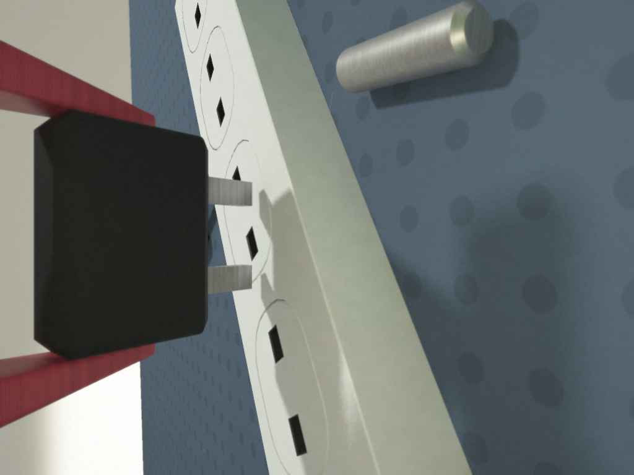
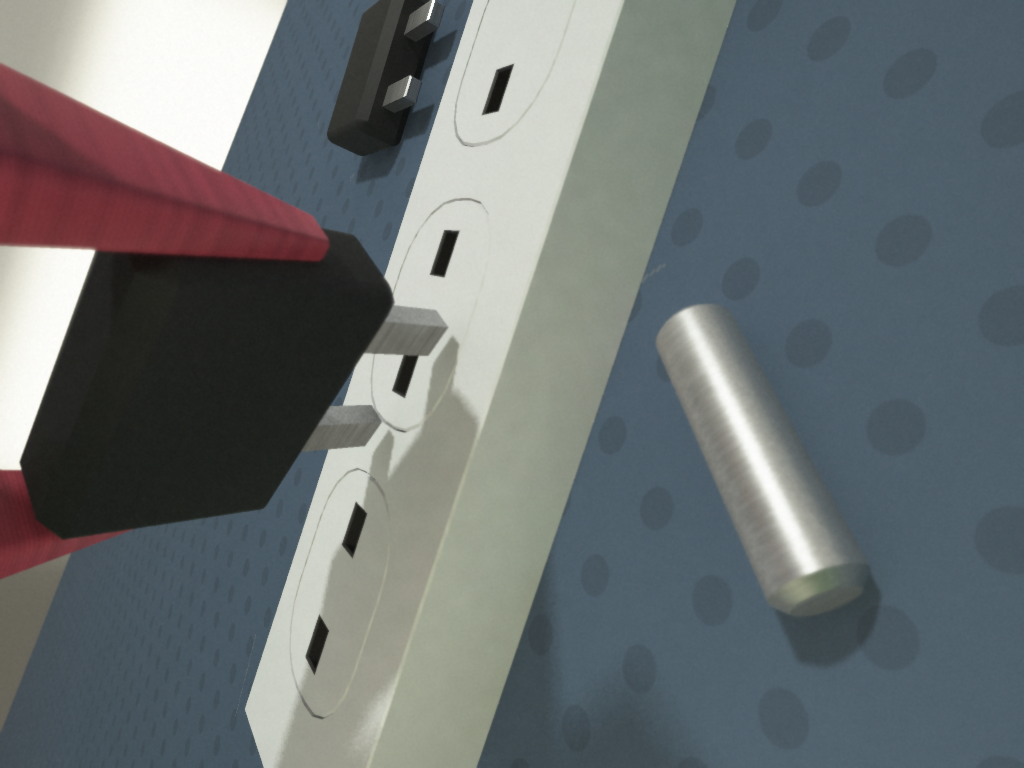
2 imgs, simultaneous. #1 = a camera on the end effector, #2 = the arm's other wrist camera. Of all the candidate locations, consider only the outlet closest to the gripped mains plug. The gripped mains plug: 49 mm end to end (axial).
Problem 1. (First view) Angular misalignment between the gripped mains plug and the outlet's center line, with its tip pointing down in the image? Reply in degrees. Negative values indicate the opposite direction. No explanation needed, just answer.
+2
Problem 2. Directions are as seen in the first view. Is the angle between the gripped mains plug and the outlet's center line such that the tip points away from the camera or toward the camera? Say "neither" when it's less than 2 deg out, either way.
Away
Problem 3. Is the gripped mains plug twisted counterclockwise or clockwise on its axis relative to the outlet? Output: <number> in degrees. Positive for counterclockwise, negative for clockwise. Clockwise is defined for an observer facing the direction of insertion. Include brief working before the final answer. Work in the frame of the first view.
Across its tip, its midline runs from [248, 288] to [248, 183]
Matched to the outlet, that would run from [267, 282] to [230, 192]
So it's rolled about 32° clockwise
Final answer: -32
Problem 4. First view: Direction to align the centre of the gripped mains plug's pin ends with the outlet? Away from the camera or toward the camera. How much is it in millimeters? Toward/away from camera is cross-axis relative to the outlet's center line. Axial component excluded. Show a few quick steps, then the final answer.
The first view: tip at [248, 235], outlet at [244, 211]
The second view: tip at [401, 381], outlet at [424, 312]
Let g be the gap along the axis, d the offset away from the first view's camera, and s the offset downward in the first view
s ≈ 6.7 mm
In the first view it looks -1.1 mm out along the axis: 0.94 g + 0.34 d - 0.01 s = -1.1
In the second view it looks 12.1 mm across the axis (down is positive): -0.52 d + 0.85 s = 12.1
Solving: g = 3.4 mm, d = -12.3 mm
Final answer: 12.3 mm away
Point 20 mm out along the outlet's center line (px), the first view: [174, 211]
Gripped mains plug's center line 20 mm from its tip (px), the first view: [183, 235]
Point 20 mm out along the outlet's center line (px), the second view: [316, 275]
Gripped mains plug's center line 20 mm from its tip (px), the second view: [296, 381]
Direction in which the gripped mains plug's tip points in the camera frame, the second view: [0.63, 0.00, 0.77]
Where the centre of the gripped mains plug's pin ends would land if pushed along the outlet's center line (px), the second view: [418, 386]
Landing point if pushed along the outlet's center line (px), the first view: [260, 235]
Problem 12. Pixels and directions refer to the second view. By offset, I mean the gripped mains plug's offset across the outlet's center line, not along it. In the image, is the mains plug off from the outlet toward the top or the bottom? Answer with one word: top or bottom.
bottom
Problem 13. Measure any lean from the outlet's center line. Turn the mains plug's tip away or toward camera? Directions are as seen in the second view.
toward
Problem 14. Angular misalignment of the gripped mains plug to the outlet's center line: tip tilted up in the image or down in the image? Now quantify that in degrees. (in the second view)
10 deg up
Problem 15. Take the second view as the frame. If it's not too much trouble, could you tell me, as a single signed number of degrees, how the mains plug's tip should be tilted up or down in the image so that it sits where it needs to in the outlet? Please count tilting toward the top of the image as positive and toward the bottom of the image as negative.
-10°
